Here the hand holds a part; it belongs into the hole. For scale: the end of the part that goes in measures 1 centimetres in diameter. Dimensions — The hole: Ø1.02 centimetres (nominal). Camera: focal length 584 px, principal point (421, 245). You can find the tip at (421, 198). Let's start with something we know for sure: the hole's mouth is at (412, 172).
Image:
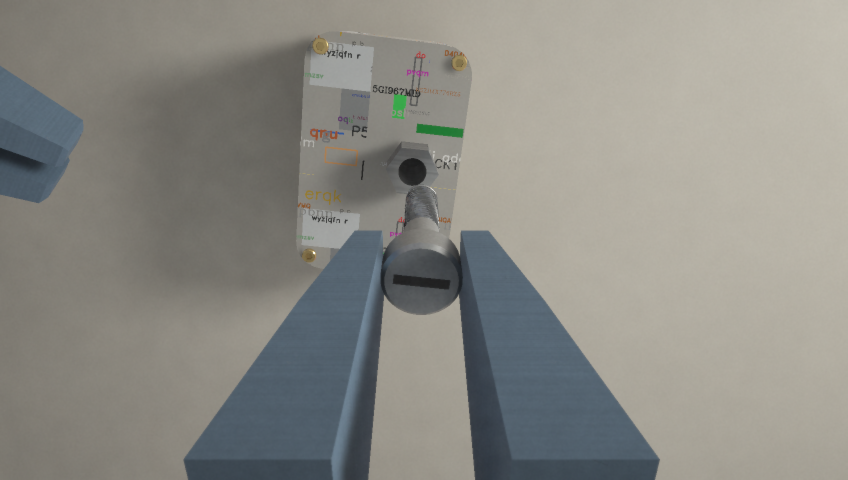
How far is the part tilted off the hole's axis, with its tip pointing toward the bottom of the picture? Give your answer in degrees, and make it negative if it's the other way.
-5
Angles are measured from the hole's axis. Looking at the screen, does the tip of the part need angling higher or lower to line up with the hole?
Lower
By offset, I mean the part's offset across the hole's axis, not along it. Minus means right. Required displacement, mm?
2 mm
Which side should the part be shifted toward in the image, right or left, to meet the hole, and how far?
Left, 2 mm
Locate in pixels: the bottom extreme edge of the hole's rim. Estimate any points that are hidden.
(412, 185)
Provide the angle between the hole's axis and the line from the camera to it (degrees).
13°
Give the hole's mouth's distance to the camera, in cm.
21.3 cm
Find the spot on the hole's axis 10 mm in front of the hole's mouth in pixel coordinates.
(412, 178)
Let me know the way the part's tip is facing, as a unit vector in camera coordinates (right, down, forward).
[0.00, -0.43, 0.90]
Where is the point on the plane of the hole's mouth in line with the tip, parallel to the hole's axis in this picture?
(418, 173)
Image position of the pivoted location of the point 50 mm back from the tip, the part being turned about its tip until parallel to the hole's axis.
(428, 258)
